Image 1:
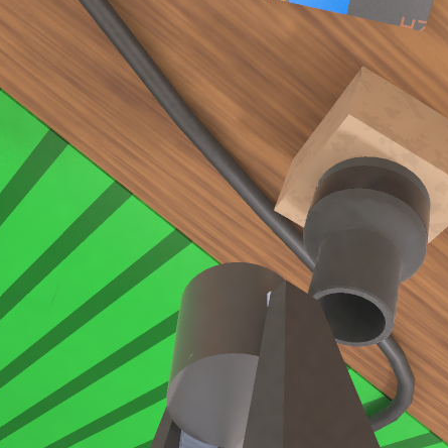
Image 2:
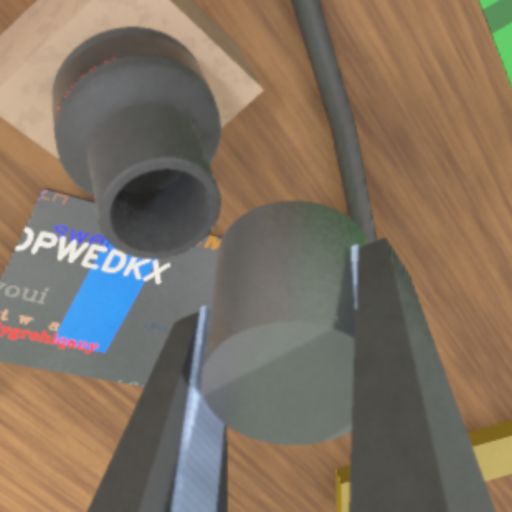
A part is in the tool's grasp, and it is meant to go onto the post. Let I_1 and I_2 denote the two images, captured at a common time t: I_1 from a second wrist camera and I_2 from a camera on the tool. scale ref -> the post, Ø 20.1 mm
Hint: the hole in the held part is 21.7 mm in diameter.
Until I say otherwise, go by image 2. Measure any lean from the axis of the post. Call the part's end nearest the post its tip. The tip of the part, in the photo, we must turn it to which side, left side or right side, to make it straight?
left
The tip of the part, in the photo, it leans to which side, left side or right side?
right
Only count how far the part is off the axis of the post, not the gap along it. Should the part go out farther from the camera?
No
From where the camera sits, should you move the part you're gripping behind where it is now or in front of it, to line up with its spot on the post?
In front
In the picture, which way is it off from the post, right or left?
right
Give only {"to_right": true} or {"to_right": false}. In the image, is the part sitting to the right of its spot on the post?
{"to_right": true}
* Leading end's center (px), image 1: (239, 308)
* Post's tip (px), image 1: (347, 318)
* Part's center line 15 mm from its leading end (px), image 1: (237, 357)
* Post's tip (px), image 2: (161, 211)
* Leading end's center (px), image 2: (294, 260)
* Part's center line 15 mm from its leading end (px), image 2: (293, 326)
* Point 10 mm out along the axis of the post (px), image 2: (171, 249)
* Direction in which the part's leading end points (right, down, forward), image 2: [0.02, -0.53, 0.85]
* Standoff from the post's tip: 5.0 mm
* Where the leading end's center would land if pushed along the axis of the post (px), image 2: (286, 242)
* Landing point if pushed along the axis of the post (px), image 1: (245, 291)
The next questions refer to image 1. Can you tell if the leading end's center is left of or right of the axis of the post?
Left
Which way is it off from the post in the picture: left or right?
Left
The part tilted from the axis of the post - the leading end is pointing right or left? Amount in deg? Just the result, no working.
13° left
